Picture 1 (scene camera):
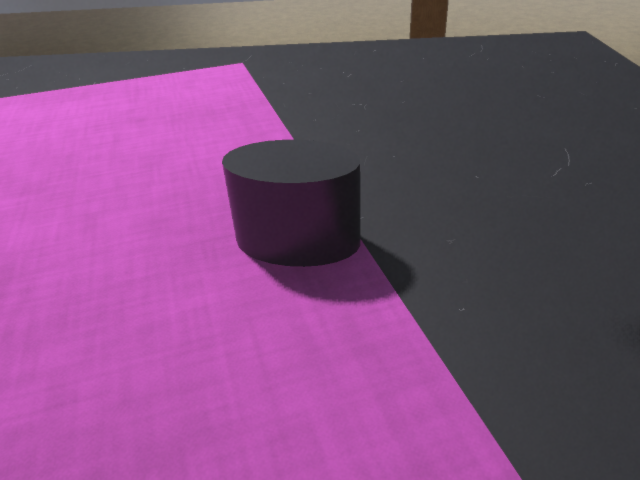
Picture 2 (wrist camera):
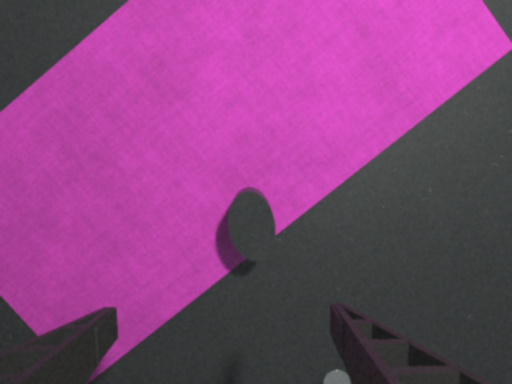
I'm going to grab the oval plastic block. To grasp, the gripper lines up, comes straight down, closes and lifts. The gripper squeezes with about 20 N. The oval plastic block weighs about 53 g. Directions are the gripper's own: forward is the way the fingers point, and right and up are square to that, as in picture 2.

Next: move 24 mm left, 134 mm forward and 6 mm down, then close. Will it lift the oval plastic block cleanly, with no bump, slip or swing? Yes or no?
No
